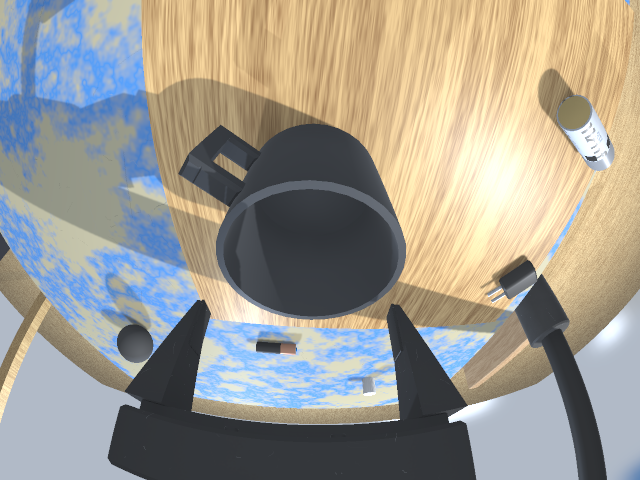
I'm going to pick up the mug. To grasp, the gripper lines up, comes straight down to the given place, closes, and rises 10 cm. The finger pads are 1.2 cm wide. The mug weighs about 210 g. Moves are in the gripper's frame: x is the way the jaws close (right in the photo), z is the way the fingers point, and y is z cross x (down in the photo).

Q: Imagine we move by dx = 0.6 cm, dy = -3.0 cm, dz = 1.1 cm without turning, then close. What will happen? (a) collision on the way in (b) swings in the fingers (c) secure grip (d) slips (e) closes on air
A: c

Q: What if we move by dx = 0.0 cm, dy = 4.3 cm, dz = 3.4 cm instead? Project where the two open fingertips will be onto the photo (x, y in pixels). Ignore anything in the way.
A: (238, 303) and (367, 305)

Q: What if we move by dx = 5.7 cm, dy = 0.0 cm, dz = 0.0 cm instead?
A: (318, 311) and (481, 303)

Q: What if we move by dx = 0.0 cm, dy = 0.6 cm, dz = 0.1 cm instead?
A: (211, 310) and (385, 314)

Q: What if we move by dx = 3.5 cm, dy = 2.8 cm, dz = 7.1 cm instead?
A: (288, 254) and (407, 254)
